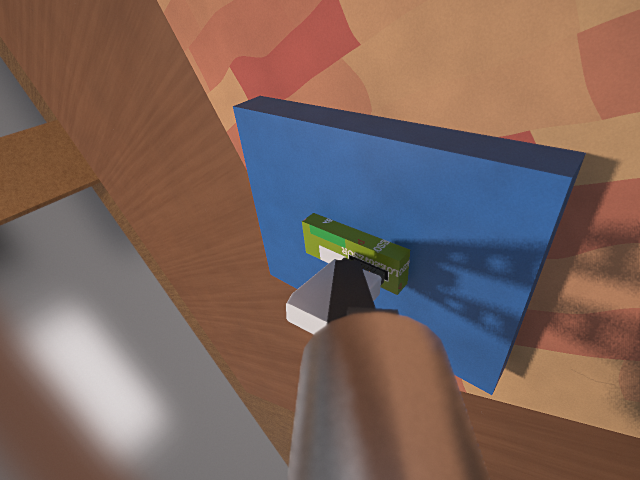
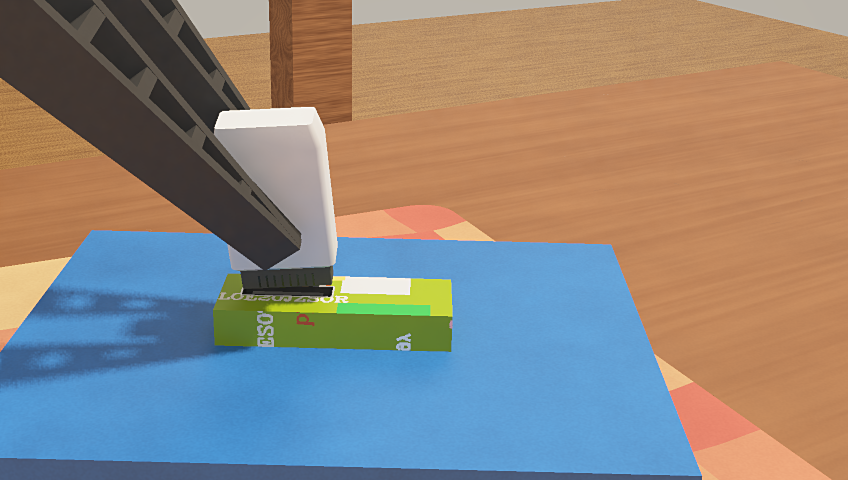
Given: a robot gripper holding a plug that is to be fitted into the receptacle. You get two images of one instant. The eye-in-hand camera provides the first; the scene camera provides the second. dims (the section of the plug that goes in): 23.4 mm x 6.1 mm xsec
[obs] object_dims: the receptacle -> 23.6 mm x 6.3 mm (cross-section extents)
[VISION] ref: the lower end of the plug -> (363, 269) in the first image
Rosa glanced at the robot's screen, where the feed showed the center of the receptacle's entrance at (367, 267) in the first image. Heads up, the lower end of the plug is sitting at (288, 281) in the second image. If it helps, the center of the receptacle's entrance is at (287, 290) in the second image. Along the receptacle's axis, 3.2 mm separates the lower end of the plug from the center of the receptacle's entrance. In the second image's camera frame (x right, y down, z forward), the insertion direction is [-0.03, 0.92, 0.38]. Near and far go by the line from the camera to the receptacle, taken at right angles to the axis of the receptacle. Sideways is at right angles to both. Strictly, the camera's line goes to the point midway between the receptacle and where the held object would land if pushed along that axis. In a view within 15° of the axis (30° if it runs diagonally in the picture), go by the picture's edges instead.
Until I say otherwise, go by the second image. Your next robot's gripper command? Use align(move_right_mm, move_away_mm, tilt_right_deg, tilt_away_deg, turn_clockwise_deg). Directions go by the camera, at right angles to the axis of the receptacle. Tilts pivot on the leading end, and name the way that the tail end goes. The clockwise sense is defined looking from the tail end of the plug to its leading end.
align(-0.3, 1.0, 6, 8, 0)
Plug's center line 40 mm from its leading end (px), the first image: (318, 312)
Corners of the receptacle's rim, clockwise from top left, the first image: (348, 254), (388, 271), (387, 281), (349, 263)
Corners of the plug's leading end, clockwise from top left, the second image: (246, 276), (333, 272), (332, 285), (242, 289)
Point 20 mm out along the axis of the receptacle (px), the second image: (286, 220)
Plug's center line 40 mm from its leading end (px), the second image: (269, 145)
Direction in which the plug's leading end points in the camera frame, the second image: [0.05, 0.85, 0.52]
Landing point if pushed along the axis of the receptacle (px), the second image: (288, 292)
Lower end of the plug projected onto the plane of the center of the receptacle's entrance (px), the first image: (367, 265)
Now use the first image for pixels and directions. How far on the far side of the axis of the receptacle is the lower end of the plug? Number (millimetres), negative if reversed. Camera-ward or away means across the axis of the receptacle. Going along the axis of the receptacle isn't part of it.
-0.6
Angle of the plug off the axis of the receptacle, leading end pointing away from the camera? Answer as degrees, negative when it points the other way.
10
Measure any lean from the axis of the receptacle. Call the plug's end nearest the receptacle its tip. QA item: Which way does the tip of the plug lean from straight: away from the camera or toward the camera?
The tip leans 10° away from the camera.
